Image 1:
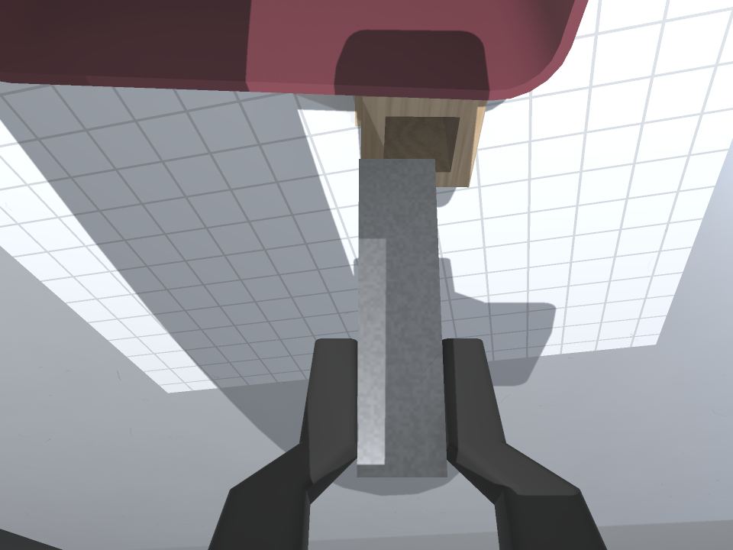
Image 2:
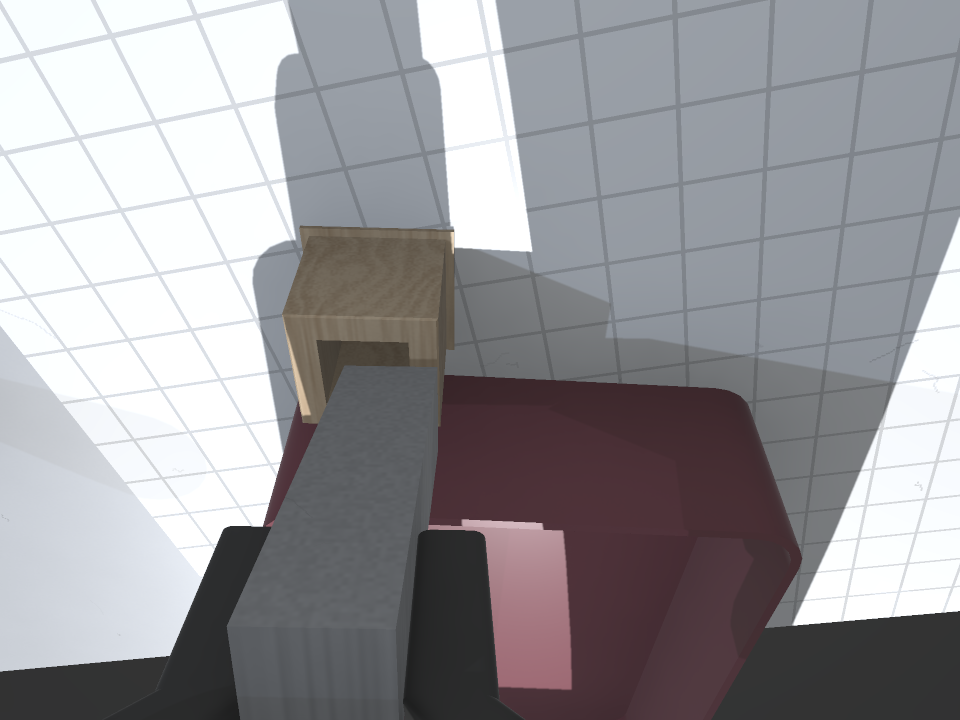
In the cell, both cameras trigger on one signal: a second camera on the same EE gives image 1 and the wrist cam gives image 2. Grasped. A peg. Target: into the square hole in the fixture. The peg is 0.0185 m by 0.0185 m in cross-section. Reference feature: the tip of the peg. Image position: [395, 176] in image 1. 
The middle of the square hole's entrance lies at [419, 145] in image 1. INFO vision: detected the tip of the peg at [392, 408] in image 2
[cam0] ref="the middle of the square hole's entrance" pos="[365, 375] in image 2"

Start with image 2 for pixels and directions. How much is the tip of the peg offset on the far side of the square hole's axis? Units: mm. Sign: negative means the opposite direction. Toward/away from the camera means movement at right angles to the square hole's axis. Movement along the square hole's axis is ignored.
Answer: -2.3
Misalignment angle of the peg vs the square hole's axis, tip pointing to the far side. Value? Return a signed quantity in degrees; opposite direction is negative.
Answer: 18
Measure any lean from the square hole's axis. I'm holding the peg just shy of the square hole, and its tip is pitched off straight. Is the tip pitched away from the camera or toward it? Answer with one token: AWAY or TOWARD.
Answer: AWAY
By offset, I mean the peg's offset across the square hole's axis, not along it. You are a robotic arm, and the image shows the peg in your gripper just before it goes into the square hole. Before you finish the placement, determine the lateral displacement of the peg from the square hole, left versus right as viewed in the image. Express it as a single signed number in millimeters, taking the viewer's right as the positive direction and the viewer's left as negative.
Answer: +6.5 mm
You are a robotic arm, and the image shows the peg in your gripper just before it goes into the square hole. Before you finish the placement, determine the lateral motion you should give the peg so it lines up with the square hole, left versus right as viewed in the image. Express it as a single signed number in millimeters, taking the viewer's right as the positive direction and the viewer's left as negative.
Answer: -6.5 mm
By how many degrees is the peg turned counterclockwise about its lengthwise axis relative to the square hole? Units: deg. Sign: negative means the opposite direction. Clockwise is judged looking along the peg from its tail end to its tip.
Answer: 1
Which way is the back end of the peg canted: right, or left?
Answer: It's canted left.
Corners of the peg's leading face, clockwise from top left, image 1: [358, 158], [434, 158], [427, 192], [359, 192]
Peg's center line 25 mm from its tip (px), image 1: [396, 268]
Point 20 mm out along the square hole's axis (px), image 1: [424, 199]
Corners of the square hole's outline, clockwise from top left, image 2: [316, 340], [408, 342], [412, 407], [326, 405]
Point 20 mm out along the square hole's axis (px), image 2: [352, 444]
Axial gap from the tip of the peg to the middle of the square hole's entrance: 10.8 mm
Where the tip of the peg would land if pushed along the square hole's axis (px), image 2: [397, 372]
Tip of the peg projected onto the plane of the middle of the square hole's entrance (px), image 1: [393, 148]
